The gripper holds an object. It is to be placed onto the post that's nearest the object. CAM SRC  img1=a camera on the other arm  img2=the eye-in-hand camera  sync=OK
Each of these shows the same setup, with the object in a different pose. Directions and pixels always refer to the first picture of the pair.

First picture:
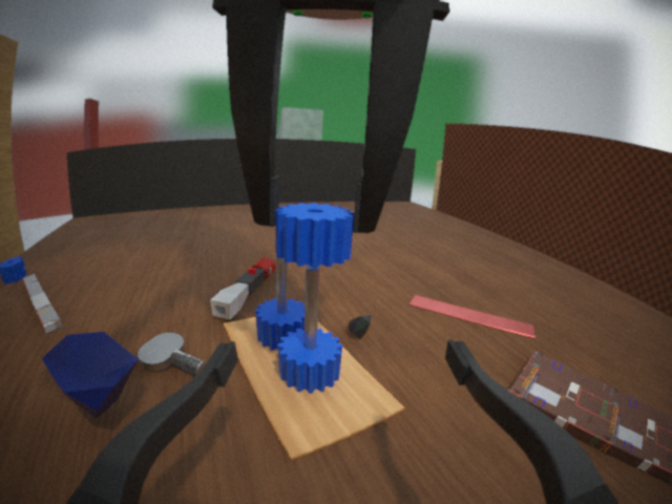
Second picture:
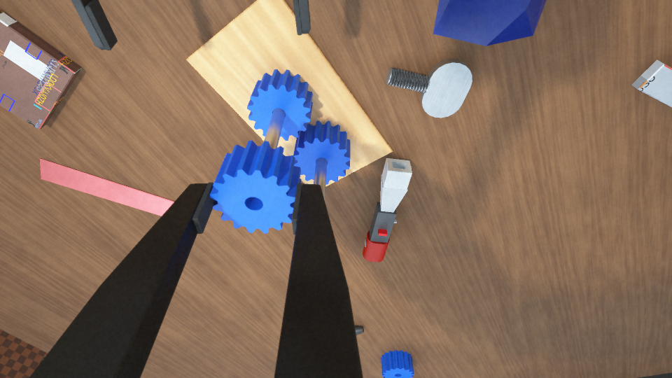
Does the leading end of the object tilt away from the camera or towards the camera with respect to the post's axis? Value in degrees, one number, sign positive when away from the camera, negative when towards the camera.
0.0
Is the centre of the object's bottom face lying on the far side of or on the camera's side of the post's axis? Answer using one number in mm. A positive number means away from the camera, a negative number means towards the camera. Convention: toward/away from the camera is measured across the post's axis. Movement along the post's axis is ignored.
0.0
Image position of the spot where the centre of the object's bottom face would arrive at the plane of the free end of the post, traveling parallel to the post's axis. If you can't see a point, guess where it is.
[312, 266]
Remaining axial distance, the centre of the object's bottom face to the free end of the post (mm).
6.8 mm

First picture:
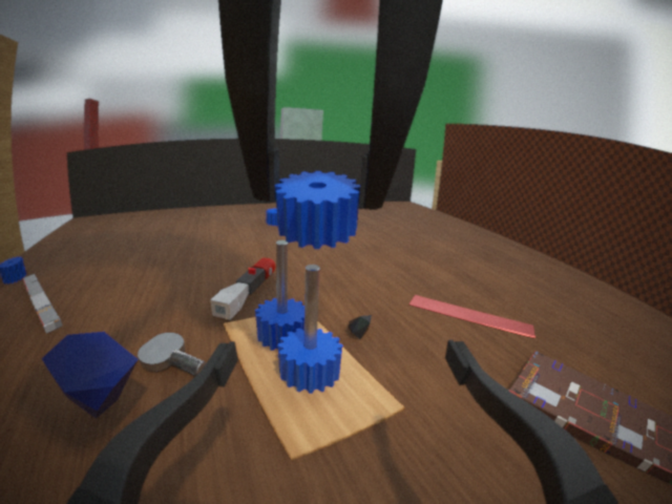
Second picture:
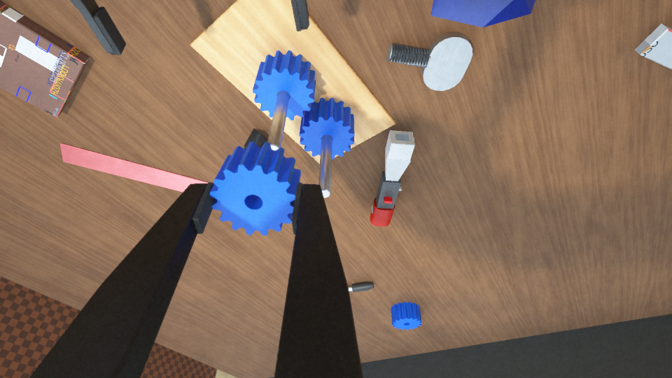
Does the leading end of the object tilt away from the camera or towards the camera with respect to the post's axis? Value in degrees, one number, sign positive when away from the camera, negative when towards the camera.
14.5
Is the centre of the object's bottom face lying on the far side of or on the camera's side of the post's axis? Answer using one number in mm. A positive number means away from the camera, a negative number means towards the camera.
-2.8
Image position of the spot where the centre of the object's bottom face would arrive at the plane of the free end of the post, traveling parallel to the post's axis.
[315, 269]
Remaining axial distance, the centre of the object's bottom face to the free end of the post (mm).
19.9 mm

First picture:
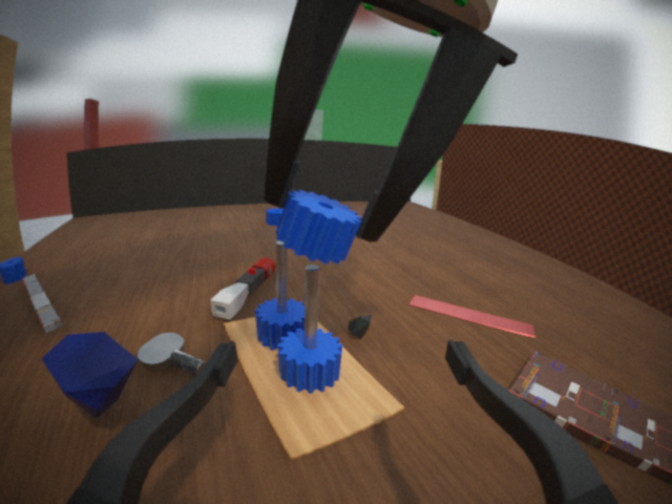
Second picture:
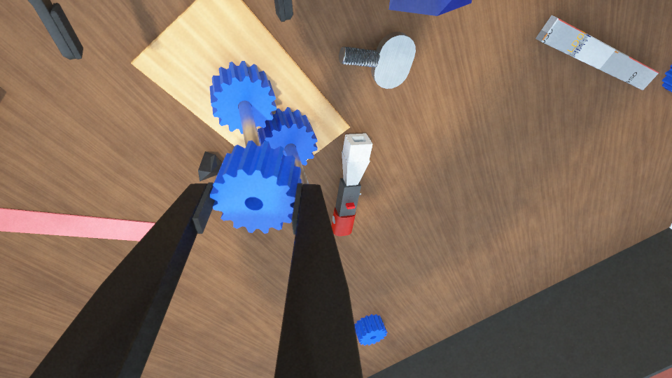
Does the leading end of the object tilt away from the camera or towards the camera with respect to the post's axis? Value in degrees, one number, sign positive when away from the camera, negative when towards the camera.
4.2
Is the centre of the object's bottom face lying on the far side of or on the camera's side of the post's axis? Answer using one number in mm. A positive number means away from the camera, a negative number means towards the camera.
2.6
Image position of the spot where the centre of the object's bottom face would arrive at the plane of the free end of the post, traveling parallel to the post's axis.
[310, 264]
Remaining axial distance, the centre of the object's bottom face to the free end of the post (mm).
10.2 mm

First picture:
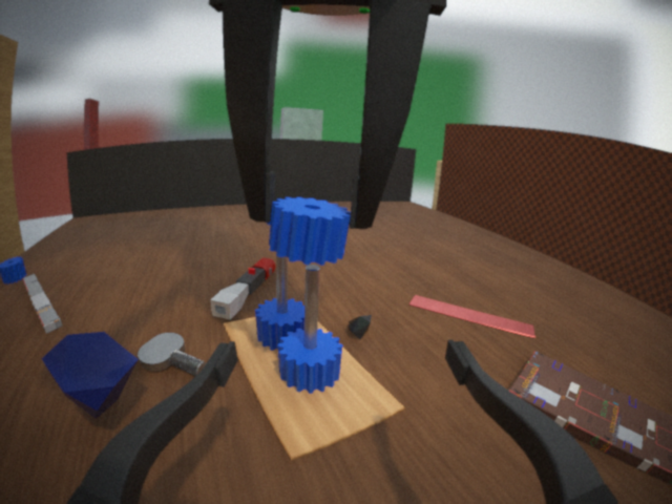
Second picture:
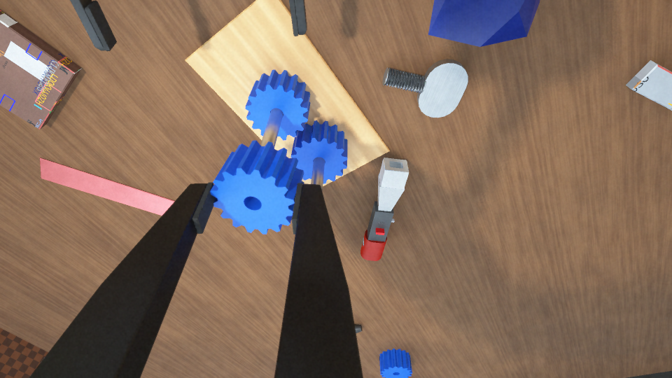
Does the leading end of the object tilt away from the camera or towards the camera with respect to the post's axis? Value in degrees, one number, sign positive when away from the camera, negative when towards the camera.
2.1
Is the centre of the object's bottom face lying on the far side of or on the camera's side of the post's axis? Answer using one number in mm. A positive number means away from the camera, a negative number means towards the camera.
-0.3
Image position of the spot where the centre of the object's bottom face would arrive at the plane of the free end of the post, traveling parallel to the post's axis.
[305, 267]
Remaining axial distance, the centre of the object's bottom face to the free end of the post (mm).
8.9 mm

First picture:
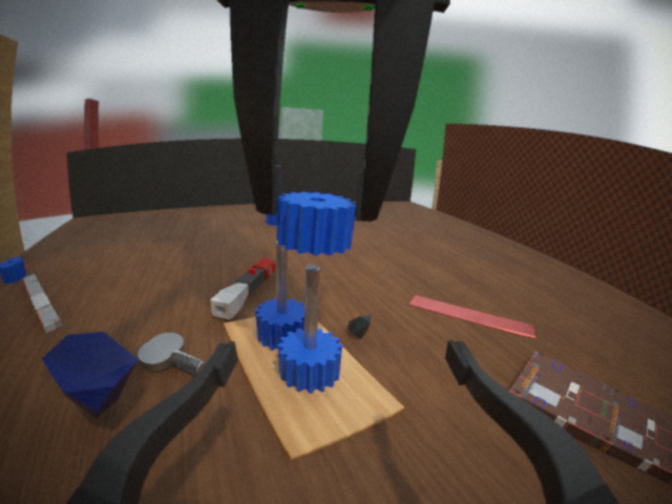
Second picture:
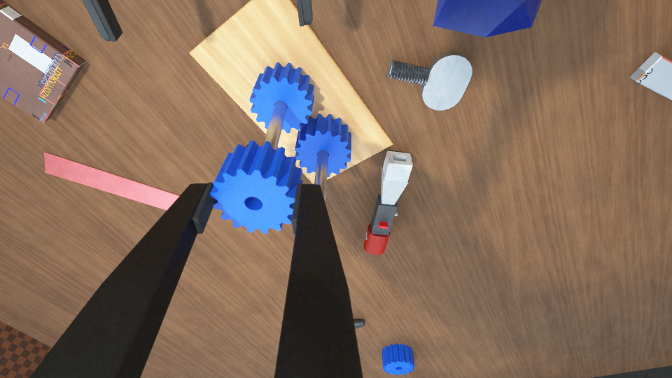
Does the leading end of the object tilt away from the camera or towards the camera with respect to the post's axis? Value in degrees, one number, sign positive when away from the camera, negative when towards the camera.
0.9
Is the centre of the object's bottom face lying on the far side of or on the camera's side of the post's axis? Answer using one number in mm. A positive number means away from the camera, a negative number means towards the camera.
1.7
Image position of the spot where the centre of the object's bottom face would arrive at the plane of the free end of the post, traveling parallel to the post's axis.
[313, 265]
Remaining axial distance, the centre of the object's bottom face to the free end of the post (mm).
11.7 mm
